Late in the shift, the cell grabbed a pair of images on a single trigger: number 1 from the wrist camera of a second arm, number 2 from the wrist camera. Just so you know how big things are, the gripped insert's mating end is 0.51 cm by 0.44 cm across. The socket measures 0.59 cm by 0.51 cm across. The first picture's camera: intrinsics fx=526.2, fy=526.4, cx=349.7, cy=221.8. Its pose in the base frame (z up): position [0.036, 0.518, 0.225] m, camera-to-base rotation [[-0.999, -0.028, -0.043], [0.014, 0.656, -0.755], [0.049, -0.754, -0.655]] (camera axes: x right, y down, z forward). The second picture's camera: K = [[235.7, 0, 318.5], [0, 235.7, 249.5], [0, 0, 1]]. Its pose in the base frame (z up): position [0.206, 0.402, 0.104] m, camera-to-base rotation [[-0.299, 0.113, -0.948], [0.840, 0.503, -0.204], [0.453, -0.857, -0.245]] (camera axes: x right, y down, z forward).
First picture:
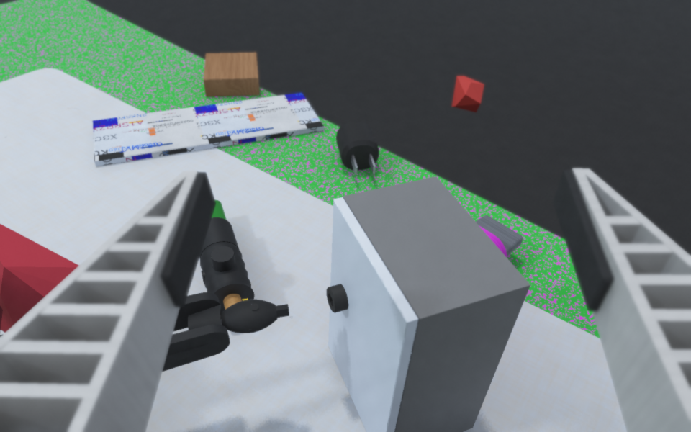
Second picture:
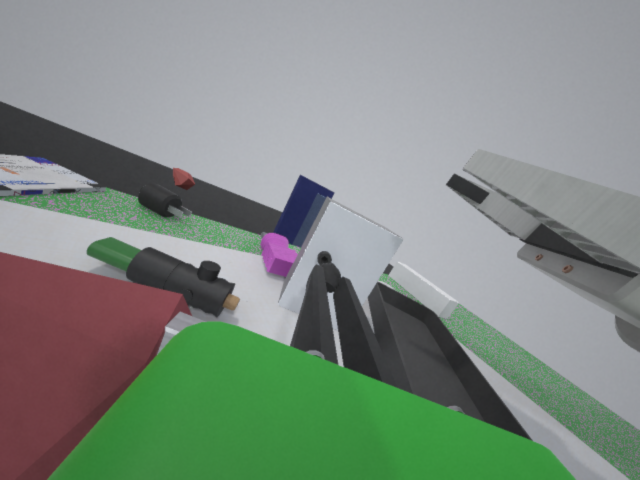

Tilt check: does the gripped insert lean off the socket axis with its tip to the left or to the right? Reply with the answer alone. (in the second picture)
Right

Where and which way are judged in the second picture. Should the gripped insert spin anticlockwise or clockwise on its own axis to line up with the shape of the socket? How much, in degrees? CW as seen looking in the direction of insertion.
Hard to tell from this view: somewhere between 5° clockwise and 31° anticlockwise. I'd look again from closer, or from another side.

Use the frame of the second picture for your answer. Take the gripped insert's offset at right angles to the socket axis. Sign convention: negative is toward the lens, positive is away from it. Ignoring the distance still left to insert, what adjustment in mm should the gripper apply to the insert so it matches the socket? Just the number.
1.8

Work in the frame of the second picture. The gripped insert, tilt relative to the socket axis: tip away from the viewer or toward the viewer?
Away

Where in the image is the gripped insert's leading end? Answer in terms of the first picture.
(288, 309)

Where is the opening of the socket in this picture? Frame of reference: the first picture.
(330, 300)

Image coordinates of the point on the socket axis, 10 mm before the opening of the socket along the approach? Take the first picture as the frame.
(307, 306)

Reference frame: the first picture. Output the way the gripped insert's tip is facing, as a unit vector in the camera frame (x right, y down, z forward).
[0.97, -0.12, 0.20]

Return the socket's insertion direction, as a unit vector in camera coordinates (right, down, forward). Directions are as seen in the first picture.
[0.93, -0.21, 0.31]

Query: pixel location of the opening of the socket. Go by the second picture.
(324, 260)

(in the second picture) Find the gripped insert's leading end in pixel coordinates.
(331, 265)

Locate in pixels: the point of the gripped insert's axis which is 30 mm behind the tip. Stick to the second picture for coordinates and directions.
(327, 281)

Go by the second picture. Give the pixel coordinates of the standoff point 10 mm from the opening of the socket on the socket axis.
(325, 264)

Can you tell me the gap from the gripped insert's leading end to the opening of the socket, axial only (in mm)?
18.8 mm

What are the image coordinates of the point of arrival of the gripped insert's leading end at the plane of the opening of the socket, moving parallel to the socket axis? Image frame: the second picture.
(329, 257)

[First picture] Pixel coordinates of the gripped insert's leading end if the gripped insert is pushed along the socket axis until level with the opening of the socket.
(332, 297)

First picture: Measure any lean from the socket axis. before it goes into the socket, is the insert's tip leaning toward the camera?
yes

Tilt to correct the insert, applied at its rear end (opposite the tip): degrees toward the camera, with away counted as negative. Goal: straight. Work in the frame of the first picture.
6°
